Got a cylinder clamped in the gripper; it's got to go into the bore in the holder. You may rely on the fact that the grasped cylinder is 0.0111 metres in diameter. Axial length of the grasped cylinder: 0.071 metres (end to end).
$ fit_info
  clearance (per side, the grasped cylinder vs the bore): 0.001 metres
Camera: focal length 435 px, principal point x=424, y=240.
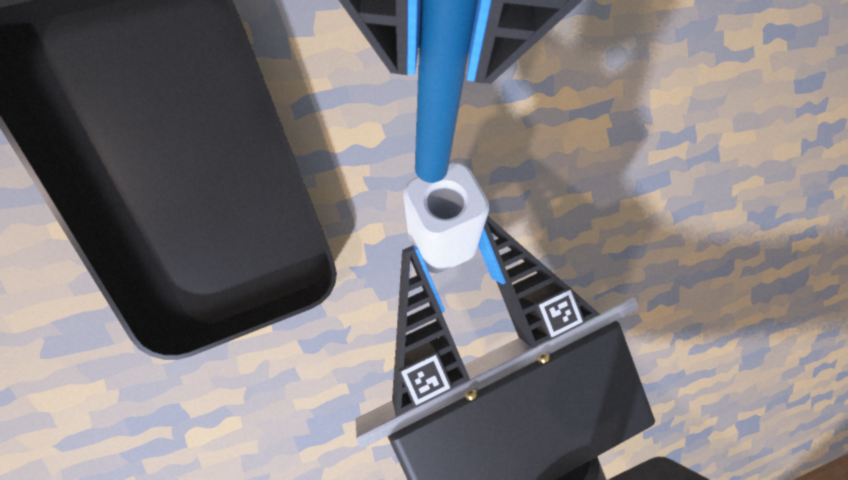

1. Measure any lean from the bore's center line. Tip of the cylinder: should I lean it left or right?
Right.
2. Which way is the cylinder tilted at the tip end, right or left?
Left
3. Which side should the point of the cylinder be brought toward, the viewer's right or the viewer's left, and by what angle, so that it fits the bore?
The viewer's right, 3°
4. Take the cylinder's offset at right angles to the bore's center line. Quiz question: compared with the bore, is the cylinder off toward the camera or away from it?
Away from it
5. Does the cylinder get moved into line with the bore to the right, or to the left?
right
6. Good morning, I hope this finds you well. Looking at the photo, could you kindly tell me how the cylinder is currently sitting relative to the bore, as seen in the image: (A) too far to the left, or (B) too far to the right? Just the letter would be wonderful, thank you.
A
